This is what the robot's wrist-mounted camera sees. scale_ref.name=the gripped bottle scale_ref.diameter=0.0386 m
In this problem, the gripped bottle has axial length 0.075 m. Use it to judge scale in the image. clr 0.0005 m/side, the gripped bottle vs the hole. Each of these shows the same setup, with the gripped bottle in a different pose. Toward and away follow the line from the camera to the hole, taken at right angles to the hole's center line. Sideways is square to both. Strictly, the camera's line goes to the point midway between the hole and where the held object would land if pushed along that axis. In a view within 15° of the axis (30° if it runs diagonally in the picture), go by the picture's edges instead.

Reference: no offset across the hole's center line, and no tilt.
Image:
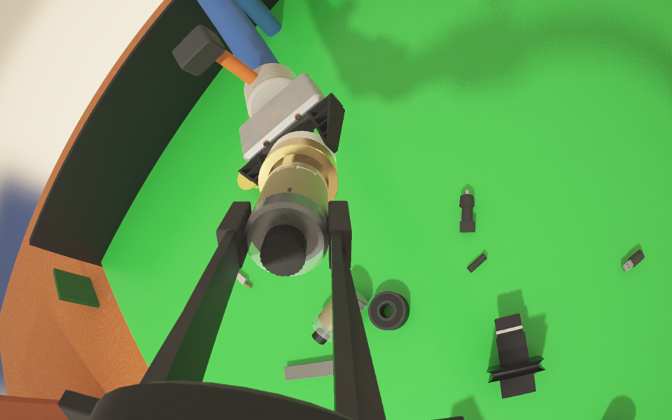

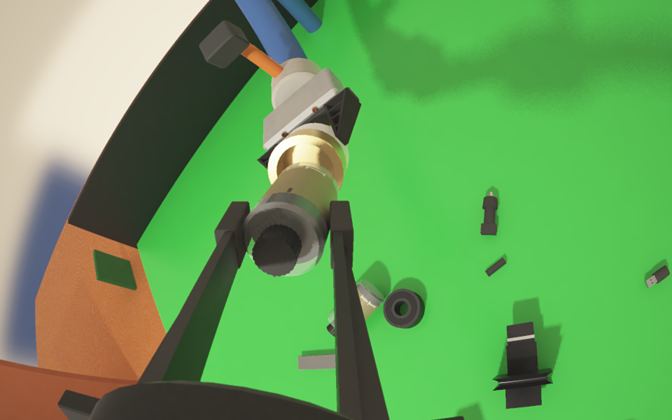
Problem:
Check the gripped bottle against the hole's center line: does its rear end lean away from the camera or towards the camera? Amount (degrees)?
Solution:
0°
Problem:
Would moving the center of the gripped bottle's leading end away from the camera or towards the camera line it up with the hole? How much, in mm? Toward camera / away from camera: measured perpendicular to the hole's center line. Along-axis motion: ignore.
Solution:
0 mm
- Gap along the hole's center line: 24 mm
